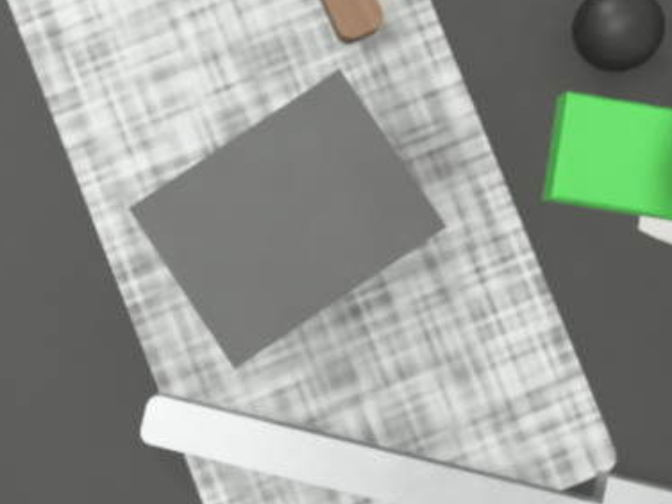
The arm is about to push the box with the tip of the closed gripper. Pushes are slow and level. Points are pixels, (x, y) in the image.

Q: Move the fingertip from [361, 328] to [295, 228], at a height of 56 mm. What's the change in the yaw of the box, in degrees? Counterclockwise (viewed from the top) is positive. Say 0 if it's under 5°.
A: 0
